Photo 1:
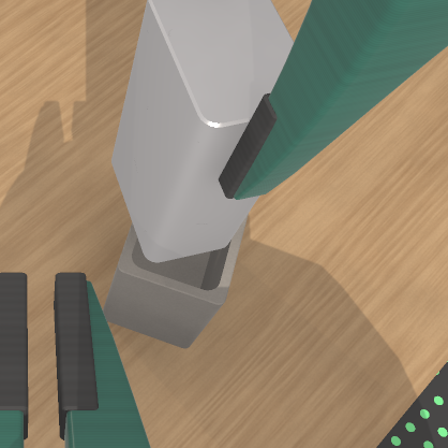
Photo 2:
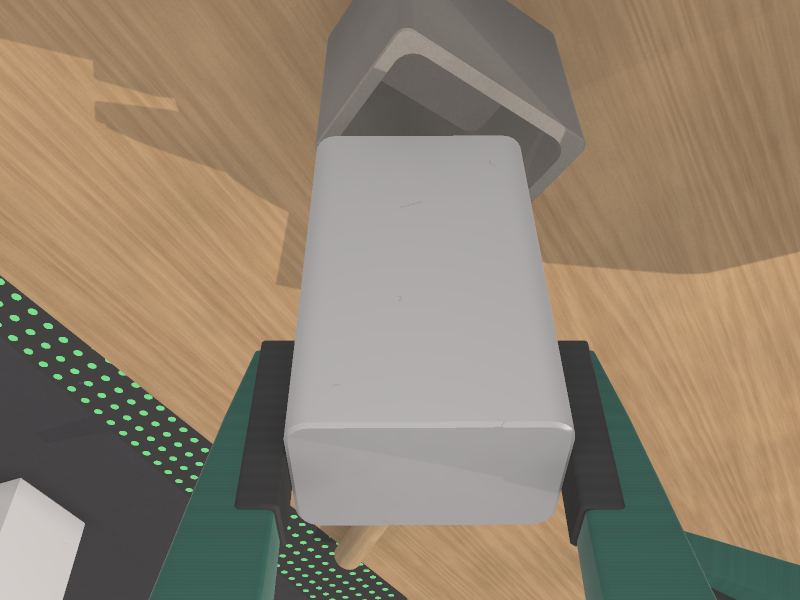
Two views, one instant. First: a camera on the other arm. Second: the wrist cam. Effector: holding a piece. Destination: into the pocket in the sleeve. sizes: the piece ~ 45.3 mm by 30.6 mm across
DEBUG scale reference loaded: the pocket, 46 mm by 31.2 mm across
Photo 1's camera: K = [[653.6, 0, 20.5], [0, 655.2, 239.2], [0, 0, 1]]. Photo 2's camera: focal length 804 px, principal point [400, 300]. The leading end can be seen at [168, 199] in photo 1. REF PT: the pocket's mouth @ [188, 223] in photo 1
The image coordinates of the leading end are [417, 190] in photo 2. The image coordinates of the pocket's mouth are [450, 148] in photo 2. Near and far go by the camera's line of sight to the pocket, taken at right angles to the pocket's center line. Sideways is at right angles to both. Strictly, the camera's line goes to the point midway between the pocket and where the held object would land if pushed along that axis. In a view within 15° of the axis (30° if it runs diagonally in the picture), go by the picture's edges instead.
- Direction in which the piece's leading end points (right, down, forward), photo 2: [-0.01, -0.71, 0.70]
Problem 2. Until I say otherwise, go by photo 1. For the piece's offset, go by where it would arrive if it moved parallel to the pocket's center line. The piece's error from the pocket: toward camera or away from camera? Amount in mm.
Away from camera, 1.6 mm.
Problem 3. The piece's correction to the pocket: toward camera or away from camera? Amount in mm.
Toward camera, 1.6 mm.
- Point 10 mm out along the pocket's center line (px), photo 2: [452, 174]
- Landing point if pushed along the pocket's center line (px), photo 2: [417, 171]
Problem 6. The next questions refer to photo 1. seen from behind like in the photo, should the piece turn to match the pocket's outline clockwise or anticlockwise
clockwise
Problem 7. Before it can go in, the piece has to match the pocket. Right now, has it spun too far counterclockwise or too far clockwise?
counterclockwise
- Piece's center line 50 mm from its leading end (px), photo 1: [203, 111]
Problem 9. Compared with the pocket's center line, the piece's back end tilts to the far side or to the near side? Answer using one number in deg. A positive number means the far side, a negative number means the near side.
0
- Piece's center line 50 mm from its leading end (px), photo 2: [423, 353]
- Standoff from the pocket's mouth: 7.2 mm
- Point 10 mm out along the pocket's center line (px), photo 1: [195, 209]
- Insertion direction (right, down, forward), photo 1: [0.00, 0.44, 0.90]
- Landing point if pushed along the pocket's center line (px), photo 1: [164, 208]
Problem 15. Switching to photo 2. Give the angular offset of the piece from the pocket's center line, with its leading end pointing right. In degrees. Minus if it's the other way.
0
